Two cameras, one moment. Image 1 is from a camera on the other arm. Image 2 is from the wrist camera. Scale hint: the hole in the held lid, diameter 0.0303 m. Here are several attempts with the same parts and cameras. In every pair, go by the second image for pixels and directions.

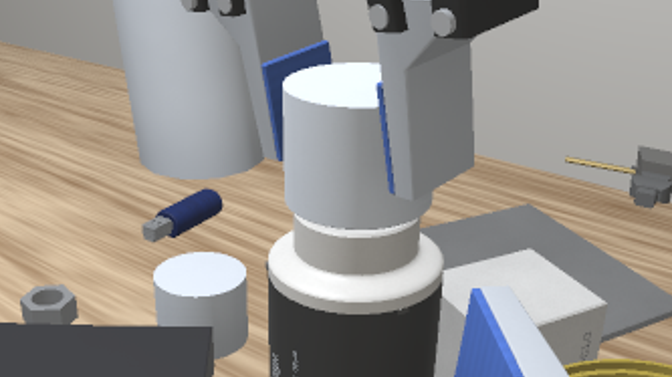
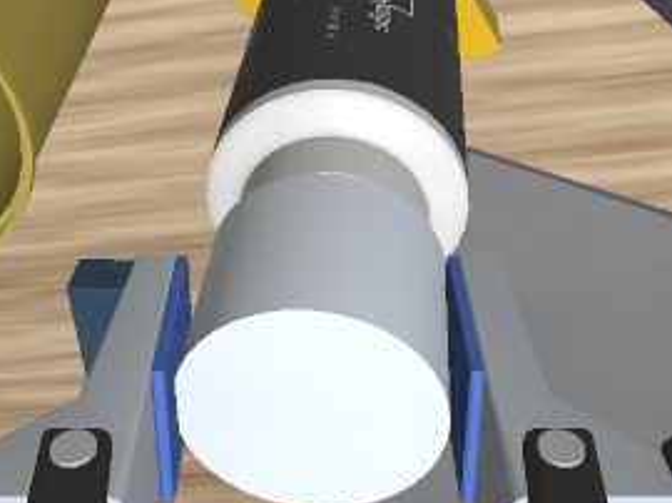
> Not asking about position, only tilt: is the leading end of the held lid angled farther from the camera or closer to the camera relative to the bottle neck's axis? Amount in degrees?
0°
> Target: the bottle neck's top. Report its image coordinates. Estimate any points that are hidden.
[328, 256]

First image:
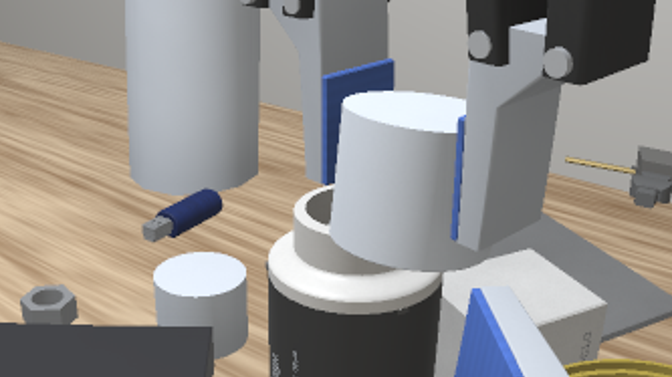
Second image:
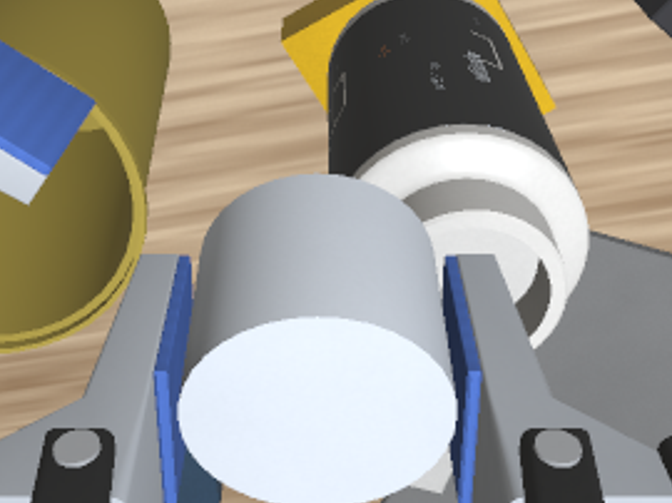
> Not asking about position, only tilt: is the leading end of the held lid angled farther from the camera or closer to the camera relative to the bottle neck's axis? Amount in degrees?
closer, 8°
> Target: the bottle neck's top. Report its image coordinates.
[470, 296]
